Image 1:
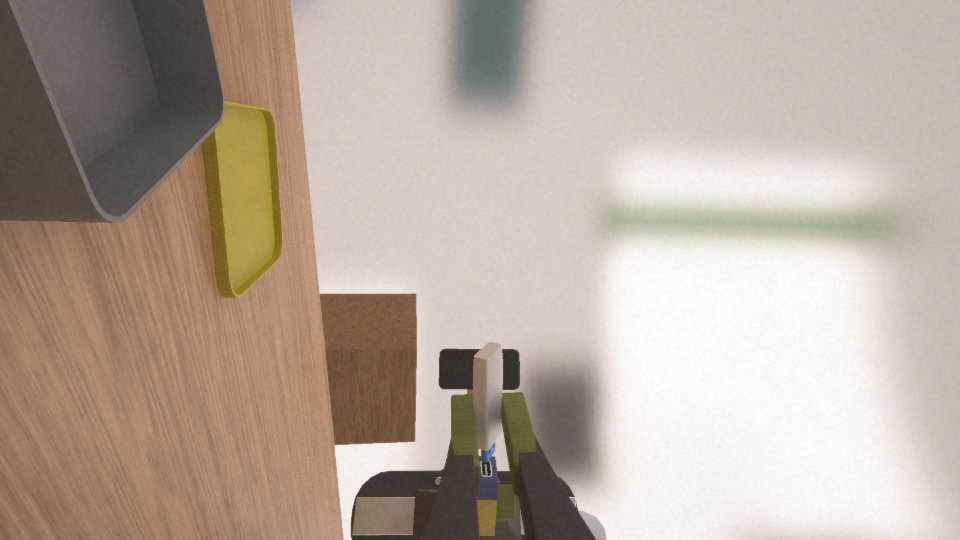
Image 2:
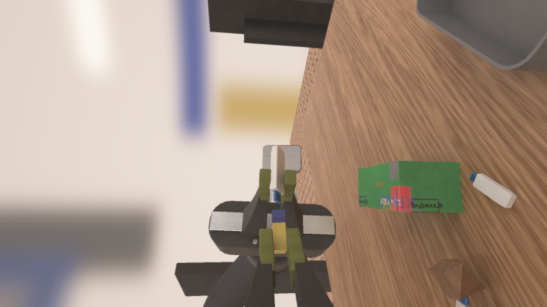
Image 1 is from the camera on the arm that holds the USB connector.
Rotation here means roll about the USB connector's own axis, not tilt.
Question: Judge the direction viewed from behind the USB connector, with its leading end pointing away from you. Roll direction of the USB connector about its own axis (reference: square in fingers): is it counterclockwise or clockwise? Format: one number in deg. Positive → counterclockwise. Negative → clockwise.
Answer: -30
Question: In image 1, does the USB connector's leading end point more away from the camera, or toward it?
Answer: Away
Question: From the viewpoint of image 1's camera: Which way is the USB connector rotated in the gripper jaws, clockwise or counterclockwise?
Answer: Clockwise
